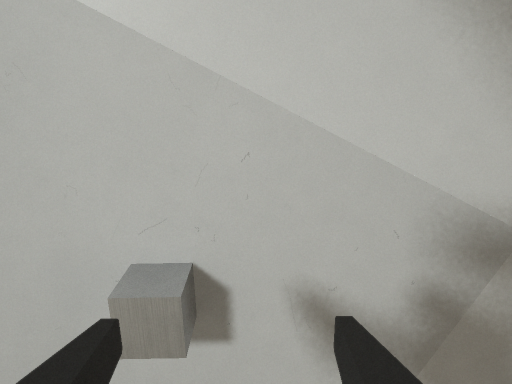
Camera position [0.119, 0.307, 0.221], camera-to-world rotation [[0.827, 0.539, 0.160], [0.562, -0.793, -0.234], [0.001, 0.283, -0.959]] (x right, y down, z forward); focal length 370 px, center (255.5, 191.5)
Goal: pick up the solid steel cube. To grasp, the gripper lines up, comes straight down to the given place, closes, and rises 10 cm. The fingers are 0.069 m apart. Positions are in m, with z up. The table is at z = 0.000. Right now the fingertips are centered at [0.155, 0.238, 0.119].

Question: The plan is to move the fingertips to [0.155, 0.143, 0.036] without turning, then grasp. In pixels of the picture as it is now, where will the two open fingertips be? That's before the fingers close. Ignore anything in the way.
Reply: [93, 355] and [209, 354]

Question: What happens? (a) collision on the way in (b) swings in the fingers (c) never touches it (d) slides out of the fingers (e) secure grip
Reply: e
